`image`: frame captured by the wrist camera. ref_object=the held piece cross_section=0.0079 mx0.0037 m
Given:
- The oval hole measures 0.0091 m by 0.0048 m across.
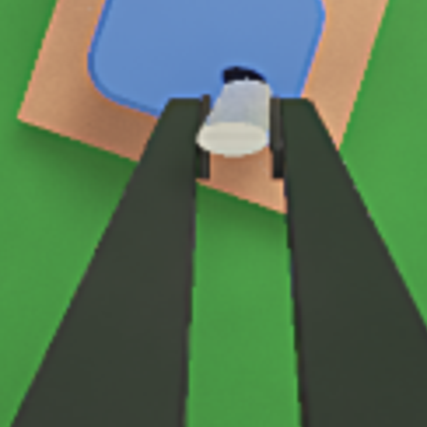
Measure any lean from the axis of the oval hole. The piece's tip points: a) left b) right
b
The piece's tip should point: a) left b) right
a
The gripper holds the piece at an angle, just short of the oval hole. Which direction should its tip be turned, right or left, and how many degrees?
Left, 2 degrees
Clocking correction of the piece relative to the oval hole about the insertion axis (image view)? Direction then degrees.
CW 19 deg
